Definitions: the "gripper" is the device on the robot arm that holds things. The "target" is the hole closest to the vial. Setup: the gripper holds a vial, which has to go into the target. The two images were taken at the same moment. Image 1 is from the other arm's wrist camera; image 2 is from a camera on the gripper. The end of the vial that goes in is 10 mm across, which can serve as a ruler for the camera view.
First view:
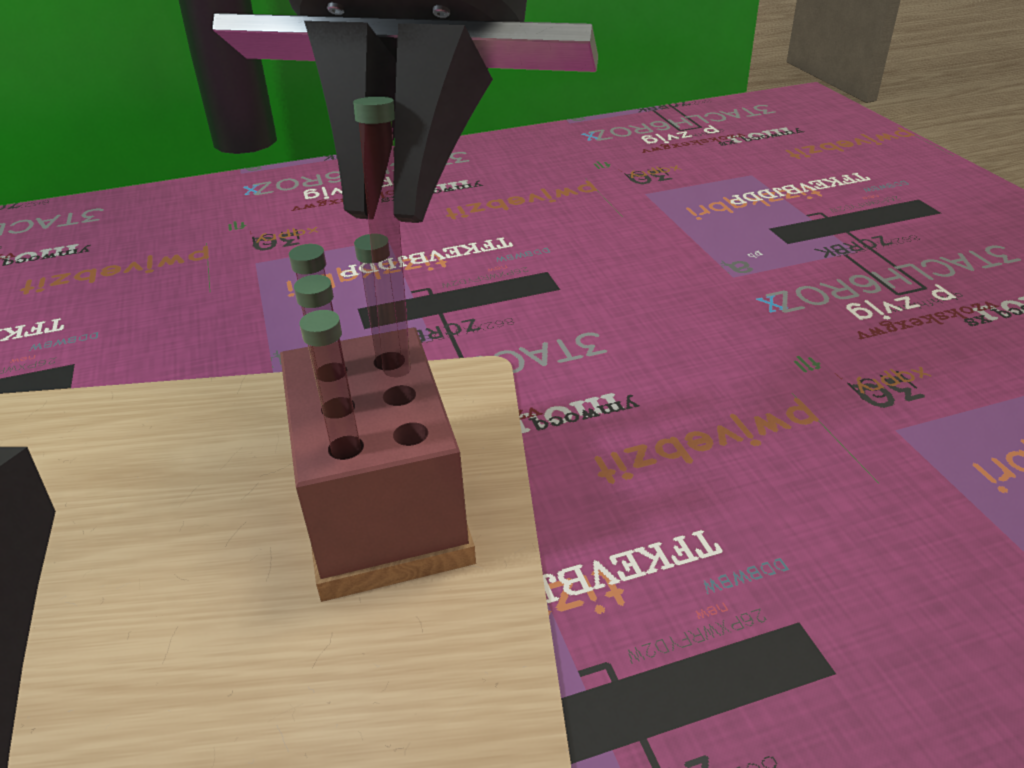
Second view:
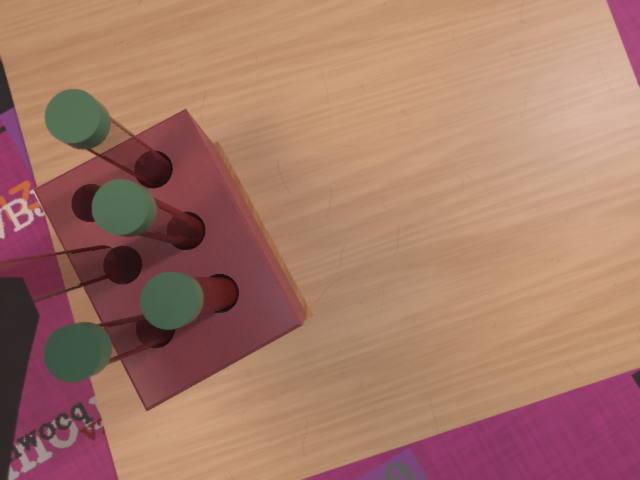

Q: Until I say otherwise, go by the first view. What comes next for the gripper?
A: Tilt the vial's back end 3 degrees to the left and 7 degrees toward the viewer, pivoting on its tip. Move the vial 0.8 mm away from the viewer. Then guide it straight in.
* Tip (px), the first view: [397, 371]
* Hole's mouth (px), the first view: [399, 395]
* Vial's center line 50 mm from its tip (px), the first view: [385, 238]
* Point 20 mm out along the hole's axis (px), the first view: [392, 351]
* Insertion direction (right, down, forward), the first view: [0.03, 0.79, 0.61]
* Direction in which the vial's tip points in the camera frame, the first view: [0.01, 0.87, 0.50]
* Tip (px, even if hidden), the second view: [104, 261]
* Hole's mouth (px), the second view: [122, 265]
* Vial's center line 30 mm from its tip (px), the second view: [48, 275]
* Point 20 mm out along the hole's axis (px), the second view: [93, 262]
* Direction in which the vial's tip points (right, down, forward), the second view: [-0.01, -0.06, 1.00]
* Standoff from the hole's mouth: 11.8 mm
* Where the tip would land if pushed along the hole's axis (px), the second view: [120, 263]
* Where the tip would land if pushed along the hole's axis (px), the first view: [400, 396]
